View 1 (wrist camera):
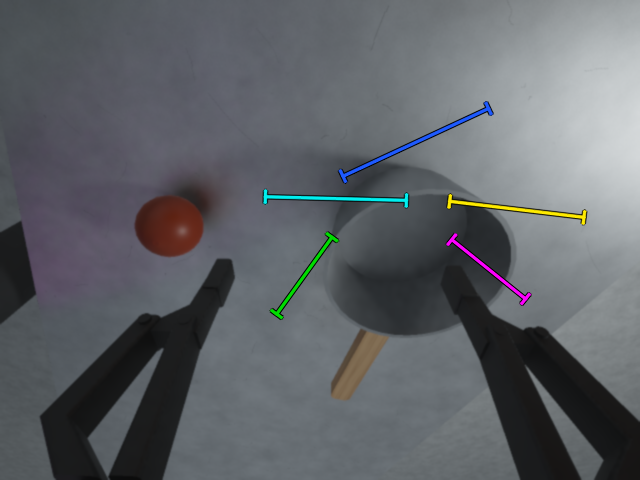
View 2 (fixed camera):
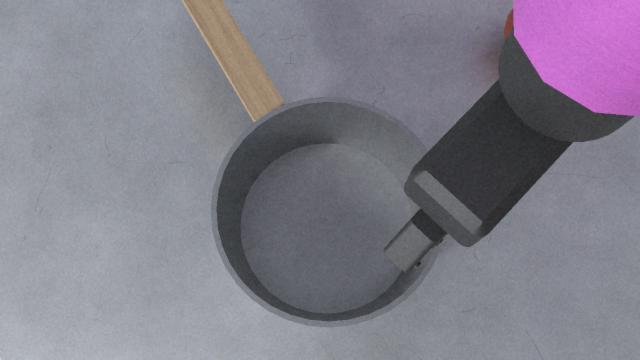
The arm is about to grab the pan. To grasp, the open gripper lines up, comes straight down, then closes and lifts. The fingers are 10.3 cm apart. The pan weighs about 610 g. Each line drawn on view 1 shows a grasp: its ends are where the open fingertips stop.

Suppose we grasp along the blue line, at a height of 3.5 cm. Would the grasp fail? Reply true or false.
true
